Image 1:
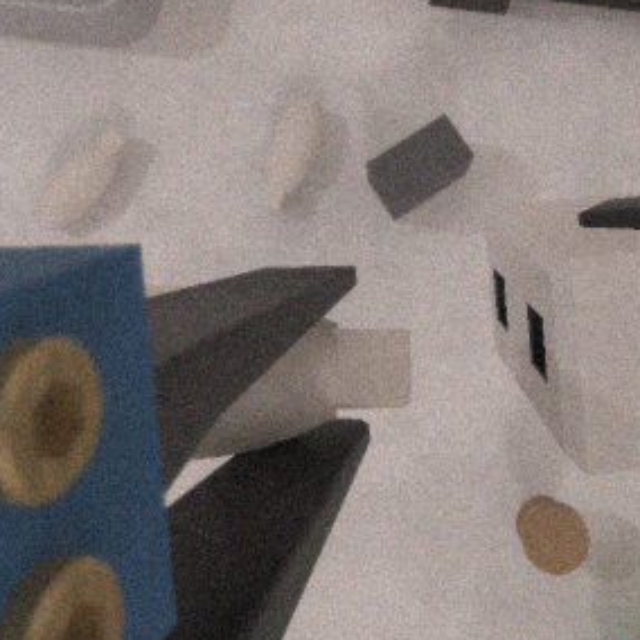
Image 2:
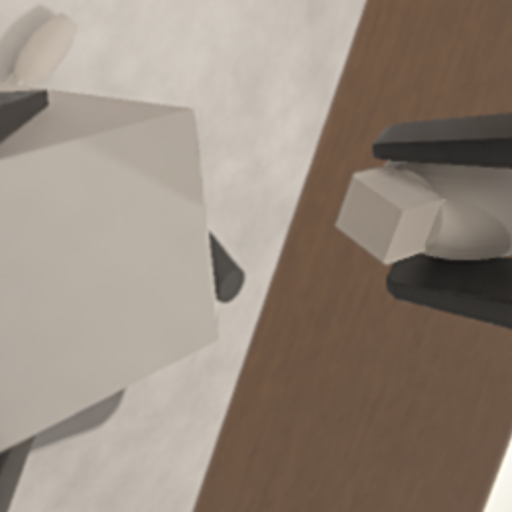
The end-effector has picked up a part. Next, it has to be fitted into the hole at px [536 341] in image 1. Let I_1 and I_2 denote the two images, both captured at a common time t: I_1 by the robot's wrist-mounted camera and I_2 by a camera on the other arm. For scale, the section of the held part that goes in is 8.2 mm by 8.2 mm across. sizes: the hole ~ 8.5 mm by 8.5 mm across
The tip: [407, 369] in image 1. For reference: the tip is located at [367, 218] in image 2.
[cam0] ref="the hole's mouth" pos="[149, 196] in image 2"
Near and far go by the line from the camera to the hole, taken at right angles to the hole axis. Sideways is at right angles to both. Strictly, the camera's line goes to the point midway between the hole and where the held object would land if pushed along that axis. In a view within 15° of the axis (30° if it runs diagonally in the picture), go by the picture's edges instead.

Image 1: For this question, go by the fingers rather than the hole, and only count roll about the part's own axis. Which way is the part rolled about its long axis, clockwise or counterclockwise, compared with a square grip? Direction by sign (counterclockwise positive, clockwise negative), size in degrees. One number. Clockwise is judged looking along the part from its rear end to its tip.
+24

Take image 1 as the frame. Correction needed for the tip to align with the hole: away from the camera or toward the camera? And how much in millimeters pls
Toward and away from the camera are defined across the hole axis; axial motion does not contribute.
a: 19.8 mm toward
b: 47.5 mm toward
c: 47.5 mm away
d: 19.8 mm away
d

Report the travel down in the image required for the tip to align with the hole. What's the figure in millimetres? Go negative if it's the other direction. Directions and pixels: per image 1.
-1.6

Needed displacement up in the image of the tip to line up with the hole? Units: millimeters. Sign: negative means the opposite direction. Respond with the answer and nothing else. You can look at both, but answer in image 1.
+1.6

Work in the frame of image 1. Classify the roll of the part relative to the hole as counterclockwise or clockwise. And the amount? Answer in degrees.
Counterclockwise, 23°

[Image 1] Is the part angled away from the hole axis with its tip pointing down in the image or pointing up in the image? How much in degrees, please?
Down, 6°

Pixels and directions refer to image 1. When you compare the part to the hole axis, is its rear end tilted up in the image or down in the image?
Up
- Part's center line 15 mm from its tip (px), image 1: [279, 370]
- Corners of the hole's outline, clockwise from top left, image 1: [527, 304], [542, 320], [546, 381], [531, 361]
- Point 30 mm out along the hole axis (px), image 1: [325, 364]
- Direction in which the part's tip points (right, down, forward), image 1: [1.00, 0.02, 0.08]
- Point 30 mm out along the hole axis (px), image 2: [297, 146]
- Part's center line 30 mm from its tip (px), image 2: [489, 183]
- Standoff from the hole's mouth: 20.1 mm
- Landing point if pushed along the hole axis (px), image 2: [260, 267]
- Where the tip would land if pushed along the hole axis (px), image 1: [573, 350]

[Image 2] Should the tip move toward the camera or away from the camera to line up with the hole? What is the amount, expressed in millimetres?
Away, 15.4 mm
